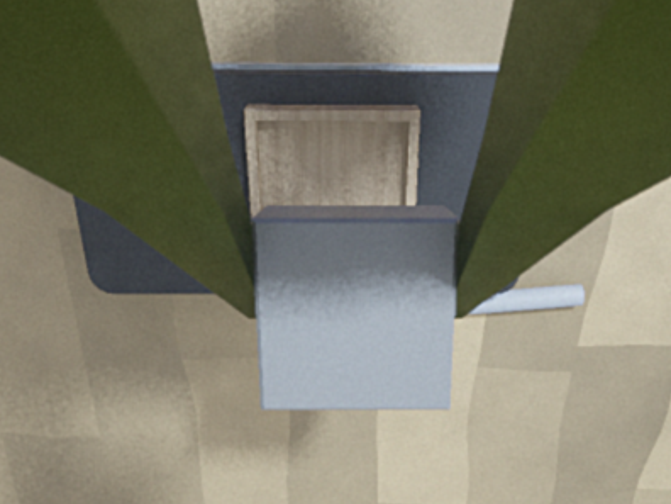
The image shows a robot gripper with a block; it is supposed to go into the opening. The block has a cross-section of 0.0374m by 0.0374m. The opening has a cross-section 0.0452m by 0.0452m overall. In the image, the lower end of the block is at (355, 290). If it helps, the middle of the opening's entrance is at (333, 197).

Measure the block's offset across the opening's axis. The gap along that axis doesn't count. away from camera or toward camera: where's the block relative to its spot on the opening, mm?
away from camera, 1.7 mm
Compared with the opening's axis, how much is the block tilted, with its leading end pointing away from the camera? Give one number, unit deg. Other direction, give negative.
11
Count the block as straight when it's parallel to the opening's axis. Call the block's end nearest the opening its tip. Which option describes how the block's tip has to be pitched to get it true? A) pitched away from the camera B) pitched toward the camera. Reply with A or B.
B
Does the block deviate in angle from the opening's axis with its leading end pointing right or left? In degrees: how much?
right, 1 deg
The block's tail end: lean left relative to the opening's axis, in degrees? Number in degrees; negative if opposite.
1
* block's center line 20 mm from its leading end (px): (355, 313)
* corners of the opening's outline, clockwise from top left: (254, 120), (409, 121), (403, 266), (263, 266)
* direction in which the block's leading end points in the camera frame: [0.00, -0.31, 0.95]
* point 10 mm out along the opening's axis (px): (332, 207)
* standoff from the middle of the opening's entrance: 67.0 mm
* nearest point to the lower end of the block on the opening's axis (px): (327, 282)
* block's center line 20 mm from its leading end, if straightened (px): (356, 330)
